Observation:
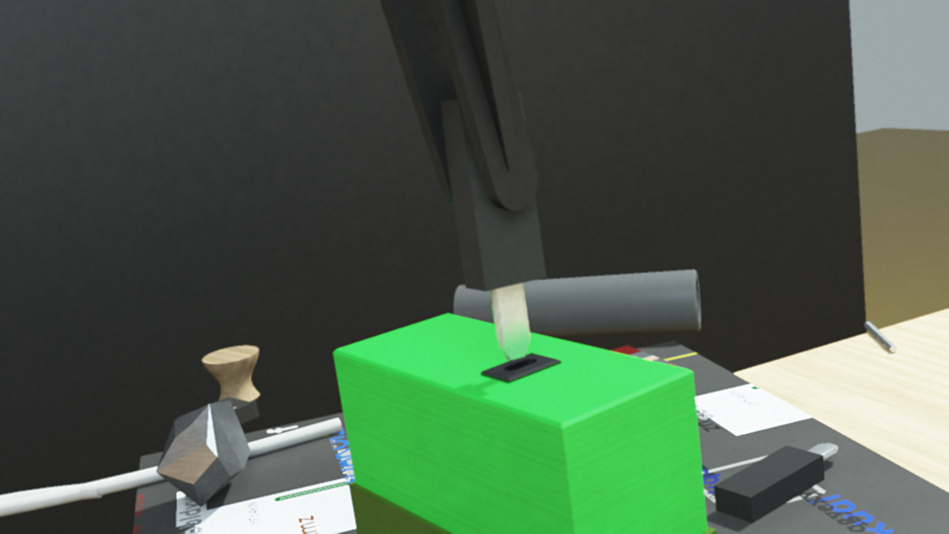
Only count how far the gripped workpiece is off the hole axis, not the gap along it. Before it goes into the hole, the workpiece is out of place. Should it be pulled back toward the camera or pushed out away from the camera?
Pushed out
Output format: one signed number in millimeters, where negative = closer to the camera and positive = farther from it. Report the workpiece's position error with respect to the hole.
-1.4
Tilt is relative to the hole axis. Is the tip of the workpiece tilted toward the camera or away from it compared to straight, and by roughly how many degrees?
Toward the camera, 4.5°
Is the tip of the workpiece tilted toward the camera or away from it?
toward
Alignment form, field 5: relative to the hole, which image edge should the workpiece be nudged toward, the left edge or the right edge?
Right edge
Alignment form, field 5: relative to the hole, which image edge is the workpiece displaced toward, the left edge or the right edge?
Left edge
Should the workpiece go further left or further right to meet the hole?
right
